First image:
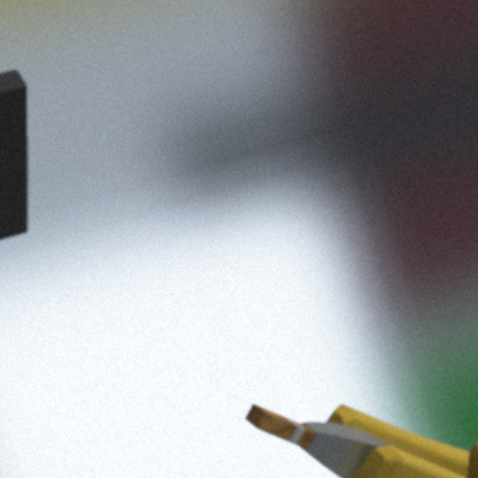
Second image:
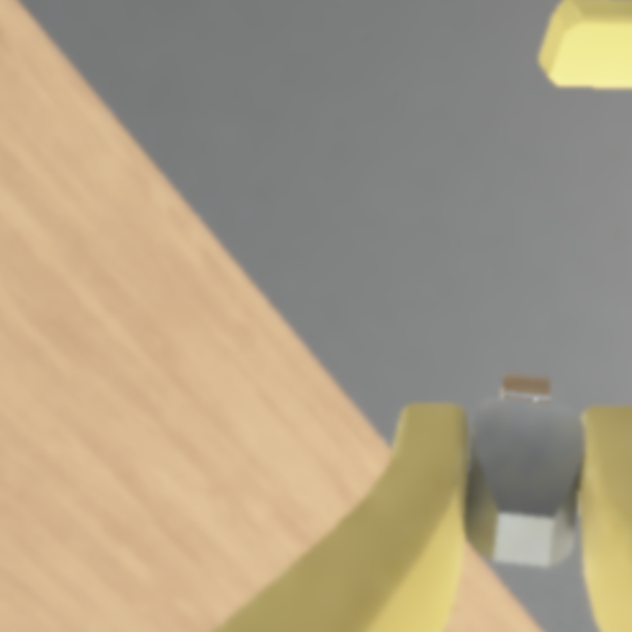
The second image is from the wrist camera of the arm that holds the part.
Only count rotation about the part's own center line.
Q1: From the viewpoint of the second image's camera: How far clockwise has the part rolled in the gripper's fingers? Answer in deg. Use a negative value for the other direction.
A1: 5
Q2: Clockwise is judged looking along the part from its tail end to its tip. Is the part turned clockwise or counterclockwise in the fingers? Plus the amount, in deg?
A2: Clockwise, 5°
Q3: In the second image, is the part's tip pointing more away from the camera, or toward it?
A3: Away
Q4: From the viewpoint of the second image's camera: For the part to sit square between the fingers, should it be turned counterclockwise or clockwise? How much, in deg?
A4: Counterclockwise, 5°
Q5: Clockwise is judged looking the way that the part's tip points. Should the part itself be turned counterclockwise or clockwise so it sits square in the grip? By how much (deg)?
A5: Counterclockwise, 5°
